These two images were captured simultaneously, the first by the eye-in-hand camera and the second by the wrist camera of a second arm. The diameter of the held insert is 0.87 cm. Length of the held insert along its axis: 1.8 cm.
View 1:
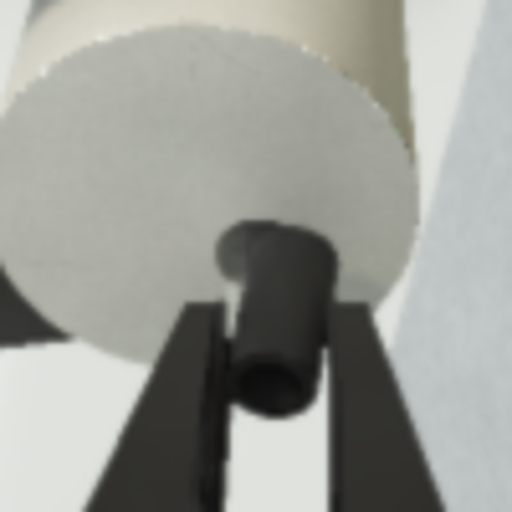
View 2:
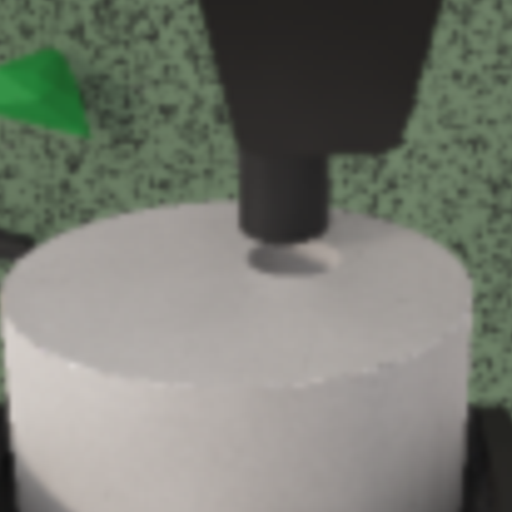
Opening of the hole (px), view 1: [259, 255]
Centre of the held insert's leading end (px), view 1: [295, 261]
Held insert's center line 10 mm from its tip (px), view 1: [281, 329]
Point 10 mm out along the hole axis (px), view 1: [256, 322]
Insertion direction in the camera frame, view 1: [0.01, -0.60, 0.80]
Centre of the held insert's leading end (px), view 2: [283, 224]
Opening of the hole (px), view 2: [293, 258]
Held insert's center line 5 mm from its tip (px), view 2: [283, 176]
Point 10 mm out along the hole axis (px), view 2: [293, 156]
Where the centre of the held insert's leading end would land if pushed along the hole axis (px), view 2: [283, 244]
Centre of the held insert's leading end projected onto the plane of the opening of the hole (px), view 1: [295, 248]

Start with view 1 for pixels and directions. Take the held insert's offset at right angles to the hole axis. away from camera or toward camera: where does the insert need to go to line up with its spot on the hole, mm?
away from camera, 1.1 mm

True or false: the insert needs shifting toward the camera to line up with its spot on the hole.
False

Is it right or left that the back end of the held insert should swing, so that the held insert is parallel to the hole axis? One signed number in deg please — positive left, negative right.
-6
